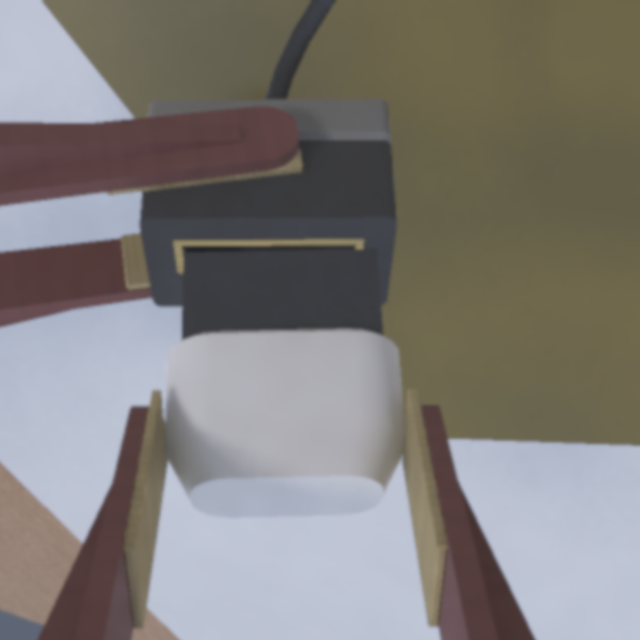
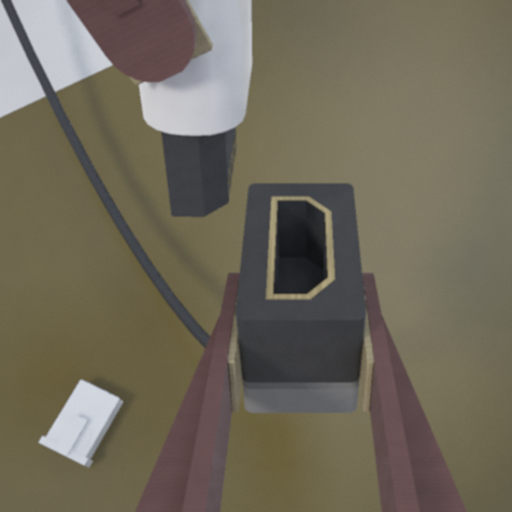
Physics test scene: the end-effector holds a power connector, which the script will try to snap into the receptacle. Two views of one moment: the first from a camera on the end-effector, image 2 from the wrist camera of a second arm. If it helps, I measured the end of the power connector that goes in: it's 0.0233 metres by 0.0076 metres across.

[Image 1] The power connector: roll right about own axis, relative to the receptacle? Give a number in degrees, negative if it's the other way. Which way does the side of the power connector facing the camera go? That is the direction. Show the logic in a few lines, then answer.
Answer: Across its leading end, its midline runs from [186, 270] to [374, 266]
Matched to the receptacle, that would run from [186, 270] to [374, 266]
So it's rolled about 0°
=> 0
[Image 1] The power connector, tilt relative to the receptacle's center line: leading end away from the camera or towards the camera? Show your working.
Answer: If it were straight, the power connector would be seen about 50° from end-on
It's seen about 52° from end-on
Its back end leans 52 - 50 = 2° away from the camera, so its leading end points towards the camera
=> towards
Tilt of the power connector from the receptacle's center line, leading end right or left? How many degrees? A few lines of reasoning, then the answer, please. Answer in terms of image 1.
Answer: Leading end at [280, 268]
30 mm back along its center line: [286, 486]
If it were straight, that would be at [280, 482]
The difference has a component of 5.7 px right
At about 9.05 px/mm, that's 5.7 / 9.05 = 0.6 mm
Its back end leans asin(0.6 / 30) = 1° that way, so its leading end points left
=> left, 1 degree
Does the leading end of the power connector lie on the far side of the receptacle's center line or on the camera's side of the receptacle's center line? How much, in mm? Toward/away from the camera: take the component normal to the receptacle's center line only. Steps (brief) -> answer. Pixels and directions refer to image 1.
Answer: Image 1: leading end at [280, 268], receptacle at [269, 264]
Image 2: leading end at [207, 172], receptacle at [300, 243]
Let g be the gap along the axis, d the offset away from image 1's camera, and s the offset to the right in image 1
s ≈ 1.5 mm
In image 1 it looks 0.5 mm out along the axis: 0.77 g + 0.64 d = 0.5
In image 2 it looks -14.1 mm across the axis (right is positive): 1.0 d + 0.01 s = -14.1
Solving: g = 12.4 mm, d = -14.1 mm
=> camera's side, 14.1 mm
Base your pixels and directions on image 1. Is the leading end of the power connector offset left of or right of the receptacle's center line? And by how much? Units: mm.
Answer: right, 1.5 mm
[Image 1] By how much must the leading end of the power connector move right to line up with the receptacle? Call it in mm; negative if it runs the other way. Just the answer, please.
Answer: -1.5
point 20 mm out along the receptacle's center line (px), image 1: [268, 383]
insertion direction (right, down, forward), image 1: [0.00, -0.88, 0.48]
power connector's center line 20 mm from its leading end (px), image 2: [198, 41]
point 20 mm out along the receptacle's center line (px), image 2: [300, 134]
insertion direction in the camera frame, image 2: [0.00, 0.72, 0.69]
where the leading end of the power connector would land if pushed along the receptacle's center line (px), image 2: [215, 237]
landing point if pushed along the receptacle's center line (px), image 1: [279, 193]
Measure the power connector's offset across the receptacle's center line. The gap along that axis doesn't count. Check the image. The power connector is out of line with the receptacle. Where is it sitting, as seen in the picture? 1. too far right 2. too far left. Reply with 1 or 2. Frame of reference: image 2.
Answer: 2
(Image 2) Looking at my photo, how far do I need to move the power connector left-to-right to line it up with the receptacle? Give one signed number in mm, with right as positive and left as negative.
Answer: +14.0 mm
